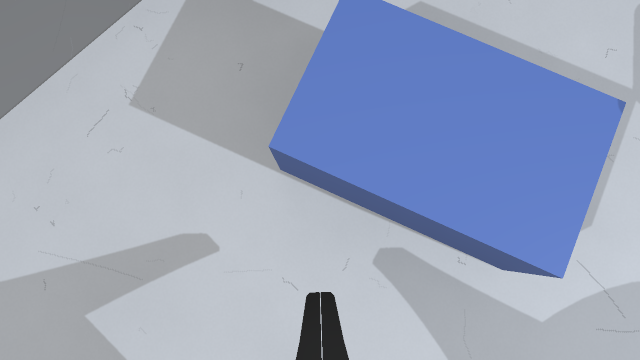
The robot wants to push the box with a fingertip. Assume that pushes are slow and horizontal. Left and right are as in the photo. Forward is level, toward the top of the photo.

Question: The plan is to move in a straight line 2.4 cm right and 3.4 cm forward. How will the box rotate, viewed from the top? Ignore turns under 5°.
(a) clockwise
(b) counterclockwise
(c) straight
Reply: c

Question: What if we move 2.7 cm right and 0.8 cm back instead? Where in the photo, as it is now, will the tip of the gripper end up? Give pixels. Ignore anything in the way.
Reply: [423, 327]

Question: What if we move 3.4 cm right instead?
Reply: [449, 296]

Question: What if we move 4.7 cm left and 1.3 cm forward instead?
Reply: [145, 248]

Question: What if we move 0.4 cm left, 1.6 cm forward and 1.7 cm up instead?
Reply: [301, 233]

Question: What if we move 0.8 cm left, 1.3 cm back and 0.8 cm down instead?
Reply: [290, 340]
